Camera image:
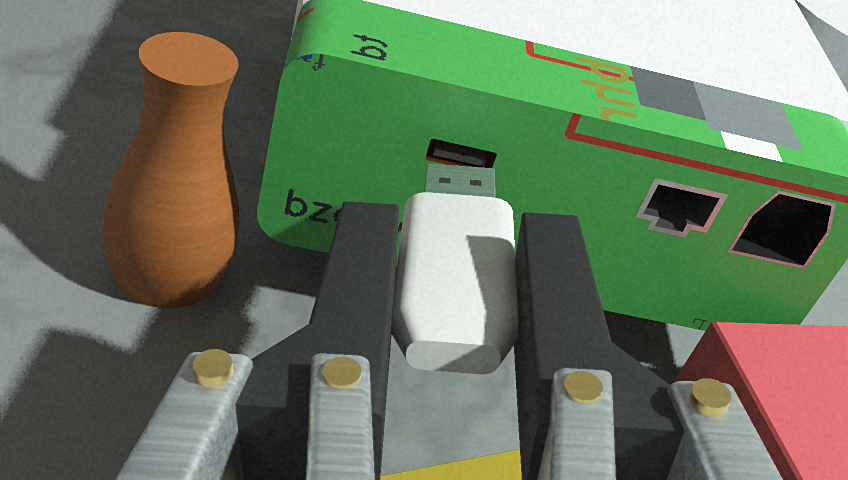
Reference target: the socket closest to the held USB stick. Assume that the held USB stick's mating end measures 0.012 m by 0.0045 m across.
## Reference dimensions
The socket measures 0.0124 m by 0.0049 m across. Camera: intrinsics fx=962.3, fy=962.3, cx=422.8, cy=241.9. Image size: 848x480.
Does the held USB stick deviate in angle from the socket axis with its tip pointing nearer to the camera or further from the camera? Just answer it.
Further
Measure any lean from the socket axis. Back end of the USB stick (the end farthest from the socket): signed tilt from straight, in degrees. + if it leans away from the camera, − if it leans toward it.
-6°
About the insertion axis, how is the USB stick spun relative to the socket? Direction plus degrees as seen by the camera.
CCW 11°
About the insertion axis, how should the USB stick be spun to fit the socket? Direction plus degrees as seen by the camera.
CW 11°
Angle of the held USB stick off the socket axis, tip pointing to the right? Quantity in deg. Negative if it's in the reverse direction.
1
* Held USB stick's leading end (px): (459, 176)
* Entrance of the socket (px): (460, 156)
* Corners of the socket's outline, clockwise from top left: (431, 138), (497, 153), (489, 174), (424, 159)
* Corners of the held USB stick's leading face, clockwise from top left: (426, 162), (495, 167), (492, 189), (425, 184)
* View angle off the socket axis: 35°
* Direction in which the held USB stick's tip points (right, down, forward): [0.05, -0.56, 0.83]
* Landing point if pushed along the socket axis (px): (459, 156)
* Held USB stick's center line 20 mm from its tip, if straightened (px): (459, 250)
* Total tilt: 7°
